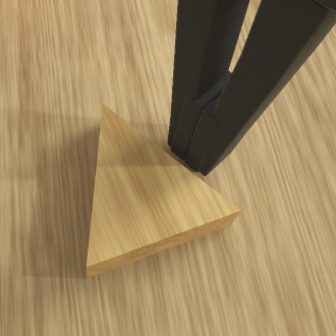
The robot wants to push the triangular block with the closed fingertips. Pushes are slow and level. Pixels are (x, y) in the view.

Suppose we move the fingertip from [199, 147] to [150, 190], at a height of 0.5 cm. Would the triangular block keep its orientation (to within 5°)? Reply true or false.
true
